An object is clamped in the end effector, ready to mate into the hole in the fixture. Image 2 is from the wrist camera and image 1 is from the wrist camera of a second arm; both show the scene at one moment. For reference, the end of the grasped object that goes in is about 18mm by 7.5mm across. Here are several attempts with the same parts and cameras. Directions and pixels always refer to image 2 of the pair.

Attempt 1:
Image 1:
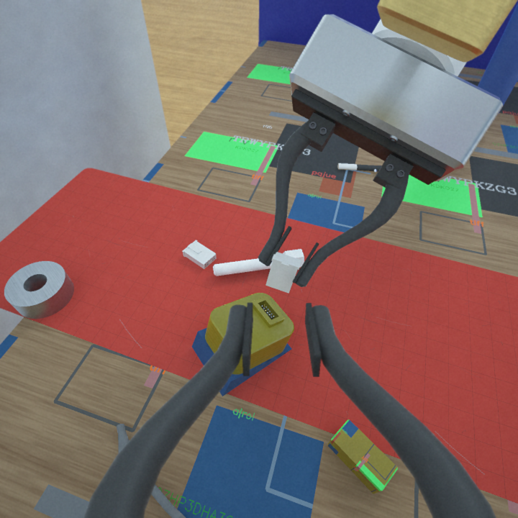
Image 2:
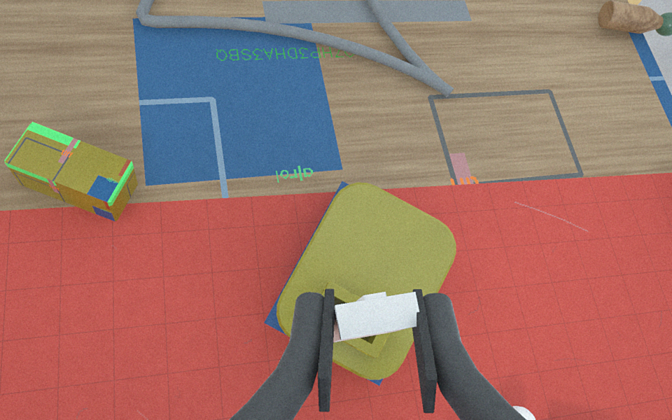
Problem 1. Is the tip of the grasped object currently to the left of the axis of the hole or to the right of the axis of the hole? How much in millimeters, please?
0 mm

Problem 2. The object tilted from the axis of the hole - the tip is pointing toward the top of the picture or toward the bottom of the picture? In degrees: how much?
Down, 6.3 degrees

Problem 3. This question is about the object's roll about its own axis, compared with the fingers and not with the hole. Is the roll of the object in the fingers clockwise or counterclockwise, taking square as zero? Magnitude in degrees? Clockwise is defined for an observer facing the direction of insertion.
Counterclockwise, 10.5 degrees
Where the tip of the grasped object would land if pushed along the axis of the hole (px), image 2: x=352, y=320

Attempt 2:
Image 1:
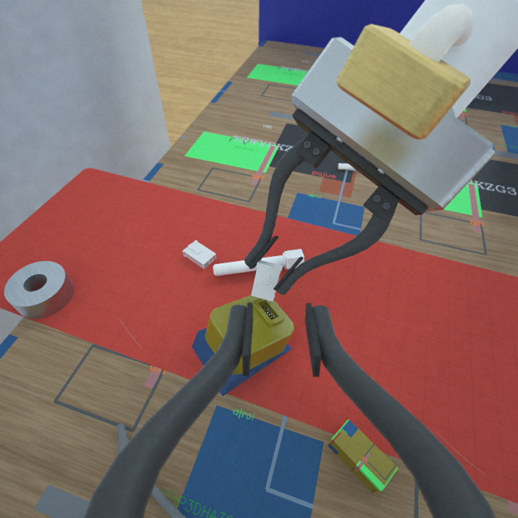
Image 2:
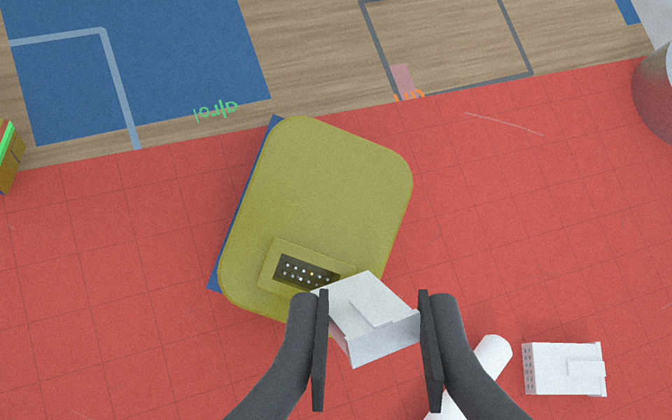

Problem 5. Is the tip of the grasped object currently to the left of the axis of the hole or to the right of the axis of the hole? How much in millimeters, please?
Right, 9 mm

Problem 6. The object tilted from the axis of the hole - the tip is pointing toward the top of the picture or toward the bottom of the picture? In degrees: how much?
Up, 17.3 degrees

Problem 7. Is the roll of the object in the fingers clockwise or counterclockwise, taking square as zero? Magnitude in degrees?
Counterclockwise, 10.7 degrees
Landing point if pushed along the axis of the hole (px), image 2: x=339, y=289
